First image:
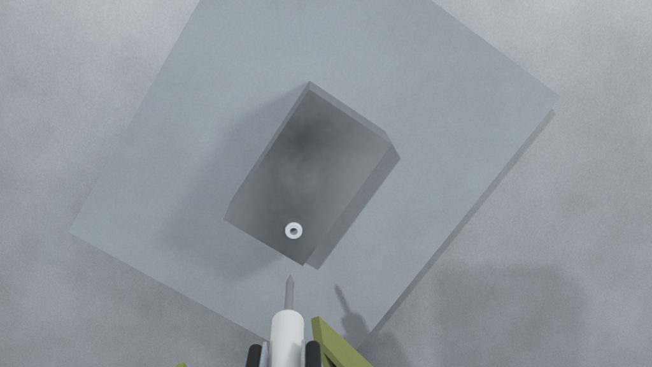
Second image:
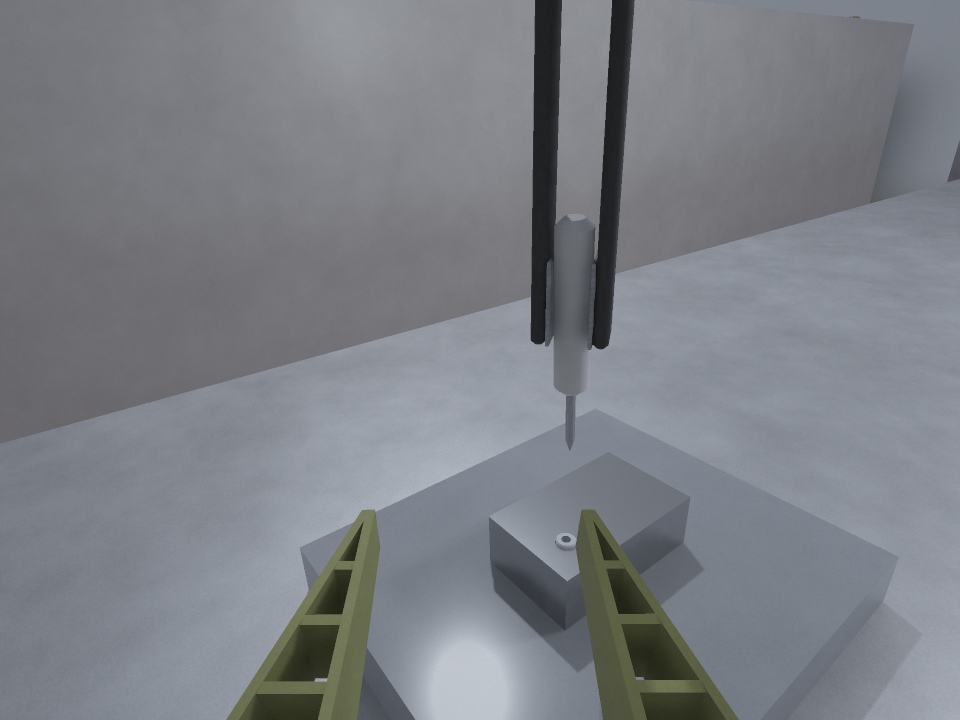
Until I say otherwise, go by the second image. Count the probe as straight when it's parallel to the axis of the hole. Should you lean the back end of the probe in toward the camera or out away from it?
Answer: away

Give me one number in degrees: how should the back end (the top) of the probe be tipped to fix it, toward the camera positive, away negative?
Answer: -7.4°
